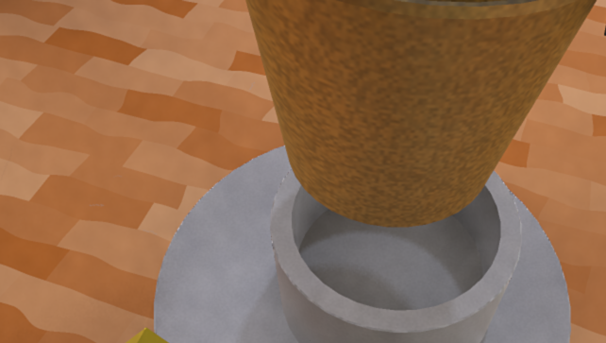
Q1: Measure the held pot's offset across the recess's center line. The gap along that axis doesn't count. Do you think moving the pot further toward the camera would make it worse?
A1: No

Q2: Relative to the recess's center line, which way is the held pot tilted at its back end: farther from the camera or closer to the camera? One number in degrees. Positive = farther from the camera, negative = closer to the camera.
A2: 1

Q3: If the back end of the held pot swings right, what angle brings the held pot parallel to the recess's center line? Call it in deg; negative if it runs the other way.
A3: -1
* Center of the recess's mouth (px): [396, 216]
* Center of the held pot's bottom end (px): [389, 145]
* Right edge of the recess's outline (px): [500, 229]
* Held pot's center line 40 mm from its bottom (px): [408, 9]
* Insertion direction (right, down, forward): [-0.03, 0.58, 0.81]
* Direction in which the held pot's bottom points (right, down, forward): [-0.06, 0.60, 0.80]
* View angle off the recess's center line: 37 deg
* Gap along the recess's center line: 2.4 cm
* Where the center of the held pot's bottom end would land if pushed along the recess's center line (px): [383, 201]
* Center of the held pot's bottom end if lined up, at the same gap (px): [403, 162]
